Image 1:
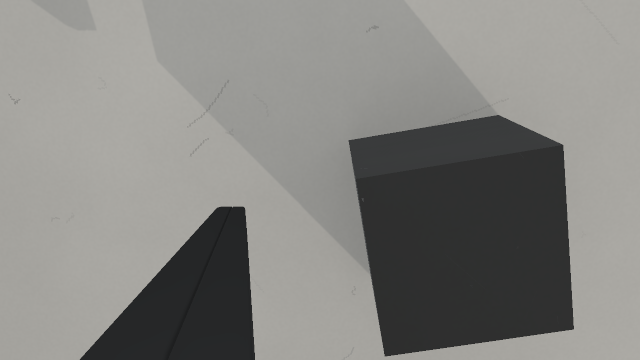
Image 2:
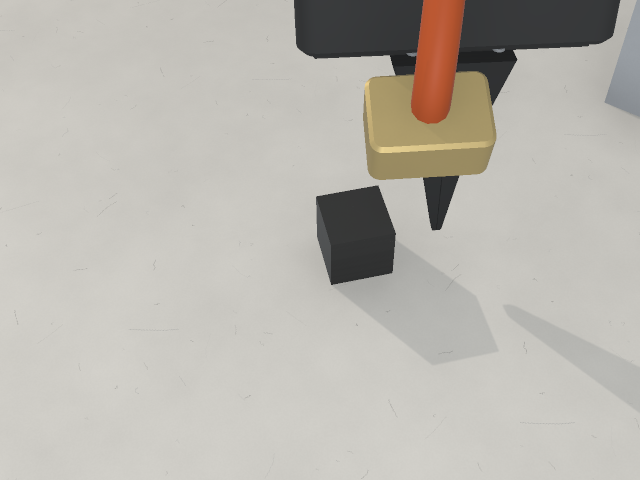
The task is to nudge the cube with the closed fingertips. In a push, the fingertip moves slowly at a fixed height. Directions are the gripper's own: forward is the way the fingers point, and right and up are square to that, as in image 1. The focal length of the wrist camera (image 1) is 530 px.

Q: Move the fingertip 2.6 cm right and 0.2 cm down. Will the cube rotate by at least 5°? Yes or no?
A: No

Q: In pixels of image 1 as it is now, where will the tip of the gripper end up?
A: (387, 229)

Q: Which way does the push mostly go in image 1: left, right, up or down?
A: right

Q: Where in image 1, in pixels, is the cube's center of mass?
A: (447, 223)
